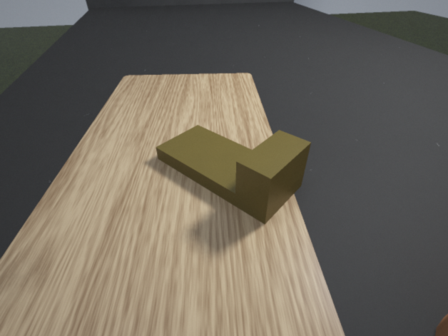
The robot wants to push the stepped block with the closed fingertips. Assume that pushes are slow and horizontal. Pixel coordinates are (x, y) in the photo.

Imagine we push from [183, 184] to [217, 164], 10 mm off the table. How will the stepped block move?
It slides, and turns clockwise by about 25° (seen from above).
